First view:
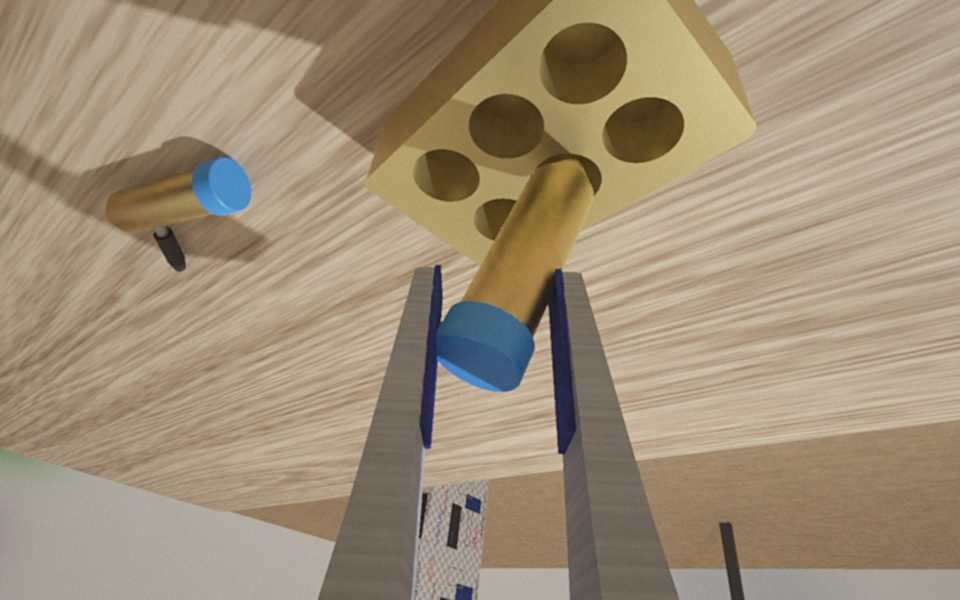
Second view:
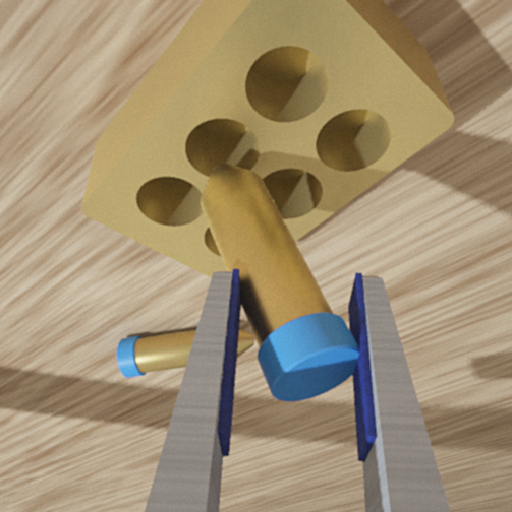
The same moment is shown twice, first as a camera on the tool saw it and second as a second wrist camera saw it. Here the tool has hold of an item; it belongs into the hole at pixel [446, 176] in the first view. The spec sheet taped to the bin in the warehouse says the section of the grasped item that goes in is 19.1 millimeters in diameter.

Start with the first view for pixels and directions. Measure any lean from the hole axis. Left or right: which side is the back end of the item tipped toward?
Left
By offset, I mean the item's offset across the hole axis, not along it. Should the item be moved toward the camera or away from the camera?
away from the camera
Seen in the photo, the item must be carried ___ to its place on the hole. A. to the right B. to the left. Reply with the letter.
B
